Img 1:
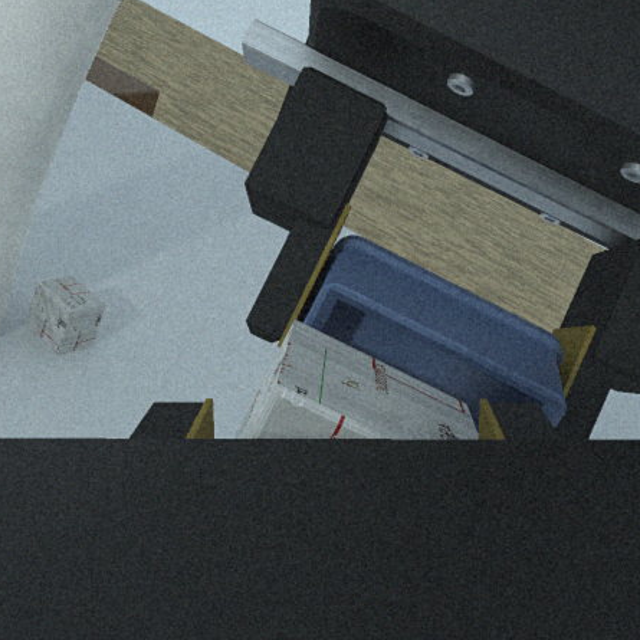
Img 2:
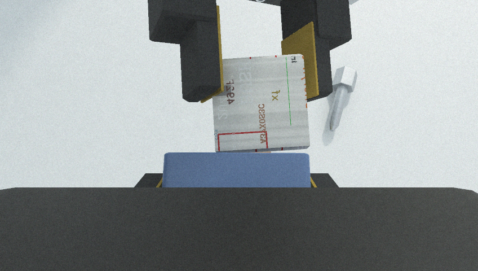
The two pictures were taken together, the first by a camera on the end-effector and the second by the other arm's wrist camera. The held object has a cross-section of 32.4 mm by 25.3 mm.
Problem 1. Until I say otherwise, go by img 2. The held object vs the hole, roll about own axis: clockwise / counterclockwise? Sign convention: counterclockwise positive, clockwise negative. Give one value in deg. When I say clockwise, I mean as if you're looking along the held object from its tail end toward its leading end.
-1
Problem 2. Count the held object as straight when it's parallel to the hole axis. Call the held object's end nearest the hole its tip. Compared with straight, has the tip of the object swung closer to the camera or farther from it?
farther
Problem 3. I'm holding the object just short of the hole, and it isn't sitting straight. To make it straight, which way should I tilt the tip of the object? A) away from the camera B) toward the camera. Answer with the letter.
B
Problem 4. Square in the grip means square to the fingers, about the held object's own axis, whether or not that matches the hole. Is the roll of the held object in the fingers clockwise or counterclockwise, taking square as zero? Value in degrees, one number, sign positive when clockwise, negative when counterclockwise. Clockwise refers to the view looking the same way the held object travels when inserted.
27
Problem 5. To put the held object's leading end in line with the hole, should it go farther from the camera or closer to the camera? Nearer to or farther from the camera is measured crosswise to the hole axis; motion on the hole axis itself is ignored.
closer
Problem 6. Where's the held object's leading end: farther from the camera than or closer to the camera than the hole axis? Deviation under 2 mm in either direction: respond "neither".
neither
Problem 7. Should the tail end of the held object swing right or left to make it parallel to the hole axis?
right
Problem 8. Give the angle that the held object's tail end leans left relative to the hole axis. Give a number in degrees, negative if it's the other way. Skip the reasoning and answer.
3
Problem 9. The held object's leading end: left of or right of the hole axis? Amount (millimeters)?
right, 8.9 mm
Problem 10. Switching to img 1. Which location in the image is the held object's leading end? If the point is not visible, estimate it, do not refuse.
(347, 422)
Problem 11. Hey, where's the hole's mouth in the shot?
(397, 429)
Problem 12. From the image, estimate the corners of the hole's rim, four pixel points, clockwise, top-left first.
(335, 303), (546, 408), (453, 543), (260, 448)
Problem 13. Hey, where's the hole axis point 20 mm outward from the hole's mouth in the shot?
(386, 497)
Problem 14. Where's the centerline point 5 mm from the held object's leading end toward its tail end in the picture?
(347, 434)
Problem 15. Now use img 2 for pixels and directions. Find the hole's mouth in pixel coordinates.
(237, 162)
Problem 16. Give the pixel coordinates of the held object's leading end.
(260, 151)
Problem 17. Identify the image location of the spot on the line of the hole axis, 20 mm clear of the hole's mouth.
(237, 112)
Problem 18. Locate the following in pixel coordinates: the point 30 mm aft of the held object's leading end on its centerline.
(256, 74)
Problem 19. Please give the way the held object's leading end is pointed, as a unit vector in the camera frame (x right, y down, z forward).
[0.06, 1.00, -0.07]
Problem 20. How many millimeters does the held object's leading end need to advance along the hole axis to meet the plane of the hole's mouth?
4.4 mm
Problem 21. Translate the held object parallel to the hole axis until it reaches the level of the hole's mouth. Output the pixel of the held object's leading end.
(261, 163)
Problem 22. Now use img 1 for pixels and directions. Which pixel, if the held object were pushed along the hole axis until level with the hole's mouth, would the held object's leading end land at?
(351, 410)
